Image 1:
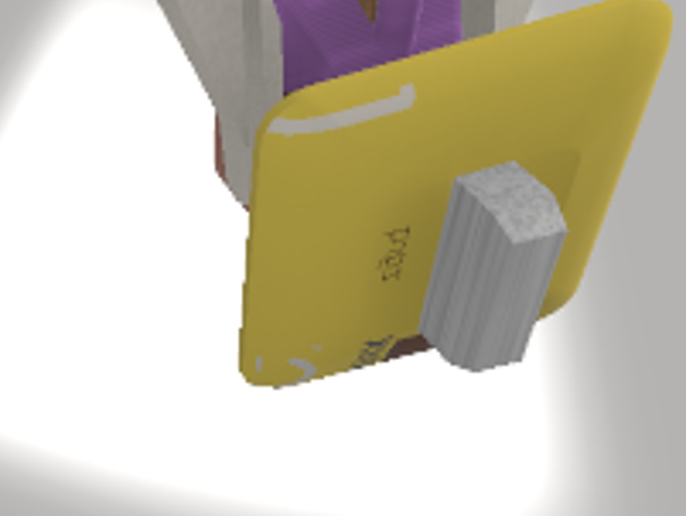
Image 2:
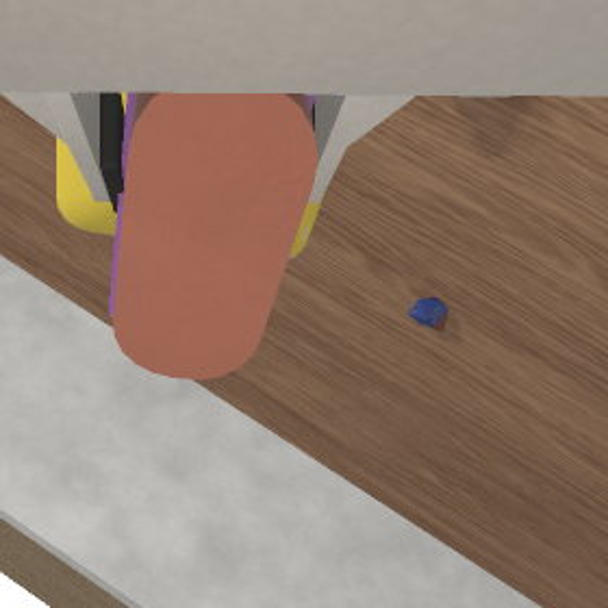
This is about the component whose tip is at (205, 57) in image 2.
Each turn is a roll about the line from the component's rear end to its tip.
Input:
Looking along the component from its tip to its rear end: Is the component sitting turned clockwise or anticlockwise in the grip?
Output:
anticlockwise
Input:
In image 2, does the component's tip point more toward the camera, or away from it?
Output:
away
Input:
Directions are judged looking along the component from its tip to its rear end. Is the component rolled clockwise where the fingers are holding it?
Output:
no
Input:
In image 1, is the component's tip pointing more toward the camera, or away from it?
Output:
toward
